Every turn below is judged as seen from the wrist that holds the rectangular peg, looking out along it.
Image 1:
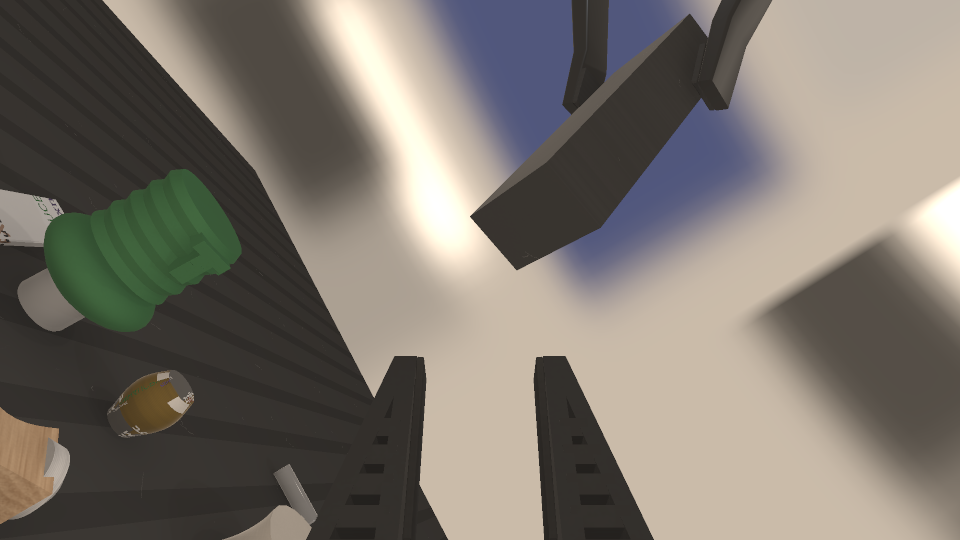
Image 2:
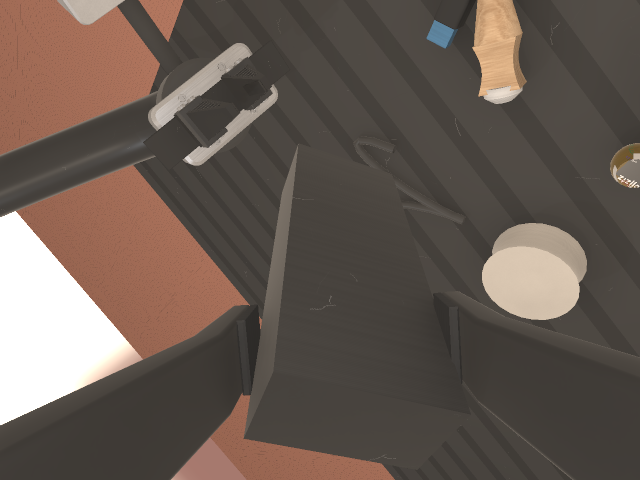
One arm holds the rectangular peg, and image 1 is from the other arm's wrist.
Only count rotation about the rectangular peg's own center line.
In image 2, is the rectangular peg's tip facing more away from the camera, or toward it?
away
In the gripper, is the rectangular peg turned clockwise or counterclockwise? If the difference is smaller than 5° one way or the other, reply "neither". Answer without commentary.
clockwise
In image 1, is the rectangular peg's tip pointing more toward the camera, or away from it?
toward
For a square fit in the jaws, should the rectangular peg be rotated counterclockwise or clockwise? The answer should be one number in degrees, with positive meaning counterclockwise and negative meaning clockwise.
24.2
